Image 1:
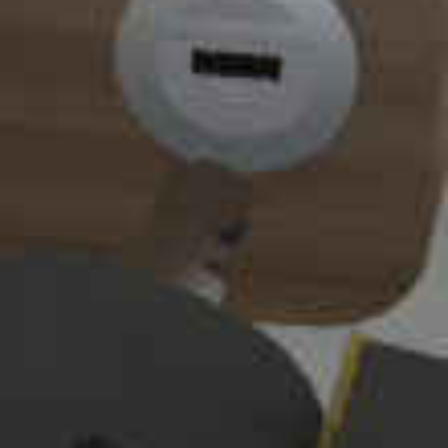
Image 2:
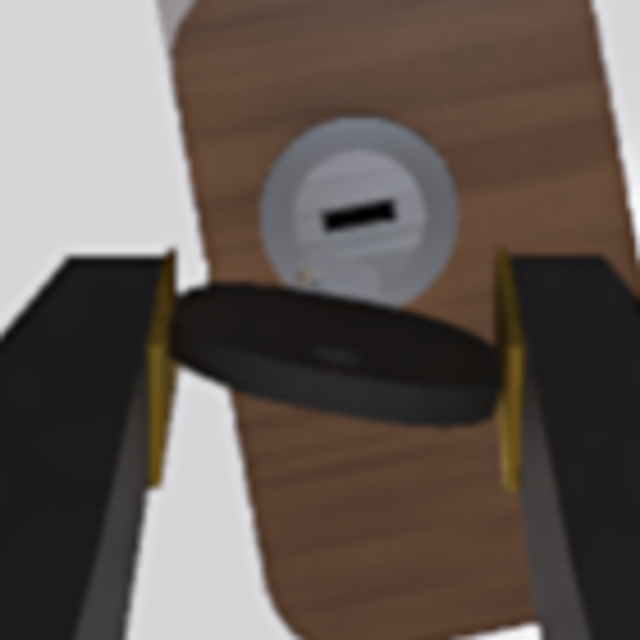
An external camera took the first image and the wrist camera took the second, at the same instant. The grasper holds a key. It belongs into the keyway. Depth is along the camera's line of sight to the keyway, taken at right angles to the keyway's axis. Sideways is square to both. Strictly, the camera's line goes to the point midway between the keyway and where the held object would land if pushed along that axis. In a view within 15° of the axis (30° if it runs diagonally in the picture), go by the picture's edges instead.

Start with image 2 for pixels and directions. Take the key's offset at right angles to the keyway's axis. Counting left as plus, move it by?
-2 mm
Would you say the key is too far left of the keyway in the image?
Yes
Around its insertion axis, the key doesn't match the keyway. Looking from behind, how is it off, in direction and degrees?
Clockwise by 21°
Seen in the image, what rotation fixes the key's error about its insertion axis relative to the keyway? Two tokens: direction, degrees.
anticlockwise 21
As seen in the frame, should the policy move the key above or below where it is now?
Above
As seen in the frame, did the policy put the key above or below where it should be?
Below
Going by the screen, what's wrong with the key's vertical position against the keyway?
It's low
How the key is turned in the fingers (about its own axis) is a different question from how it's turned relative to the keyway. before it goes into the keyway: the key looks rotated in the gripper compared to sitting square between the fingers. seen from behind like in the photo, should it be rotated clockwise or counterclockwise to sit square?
counterclockwise
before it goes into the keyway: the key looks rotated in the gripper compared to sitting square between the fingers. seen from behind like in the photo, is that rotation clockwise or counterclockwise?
clockwise
